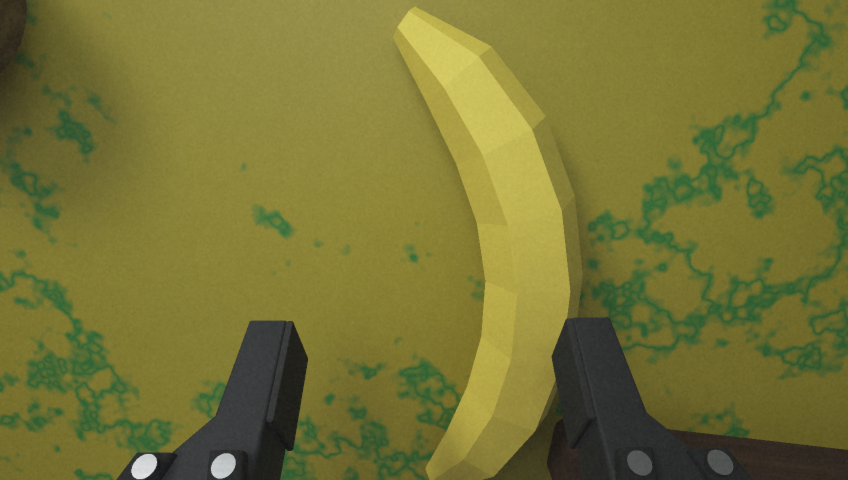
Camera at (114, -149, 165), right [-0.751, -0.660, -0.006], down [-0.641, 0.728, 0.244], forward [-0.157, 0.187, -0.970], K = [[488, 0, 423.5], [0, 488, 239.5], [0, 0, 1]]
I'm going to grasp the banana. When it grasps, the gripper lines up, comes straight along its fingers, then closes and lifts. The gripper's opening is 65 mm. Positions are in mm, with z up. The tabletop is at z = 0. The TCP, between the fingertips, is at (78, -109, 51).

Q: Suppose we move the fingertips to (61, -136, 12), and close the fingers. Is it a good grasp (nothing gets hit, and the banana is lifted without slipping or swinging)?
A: Yes.
